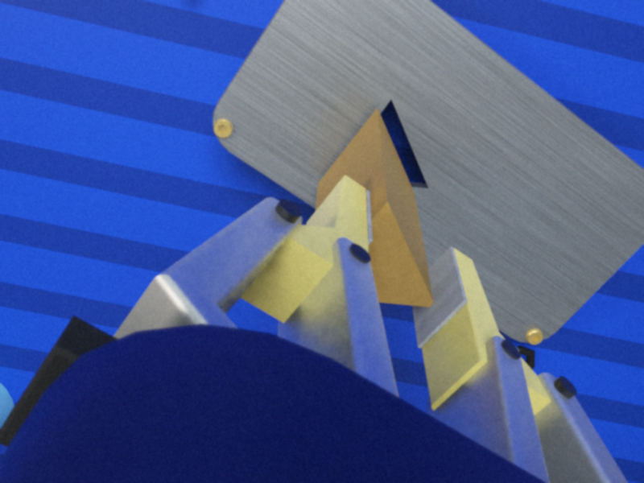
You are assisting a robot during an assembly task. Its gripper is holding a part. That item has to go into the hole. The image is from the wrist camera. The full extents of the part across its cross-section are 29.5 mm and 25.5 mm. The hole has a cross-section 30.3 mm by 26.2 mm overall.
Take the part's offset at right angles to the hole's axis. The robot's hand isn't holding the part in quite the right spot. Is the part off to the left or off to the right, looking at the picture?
It's off to the left.

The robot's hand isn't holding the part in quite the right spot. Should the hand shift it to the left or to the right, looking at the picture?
It should shift it to the right.

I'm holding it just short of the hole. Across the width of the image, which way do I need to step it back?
To the right.

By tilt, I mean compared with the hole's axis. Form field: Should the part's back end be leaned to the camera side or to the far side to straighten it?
The back end should be leaned 5° to the camera side.

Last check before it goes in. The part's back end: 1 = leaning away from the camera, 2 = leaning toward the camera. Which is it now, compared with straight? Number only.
1

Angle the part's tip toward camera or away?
away

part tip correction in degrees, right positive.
-3

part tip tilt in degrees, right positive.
3

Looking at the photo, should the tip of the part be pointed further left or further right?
It should be pointed further left.
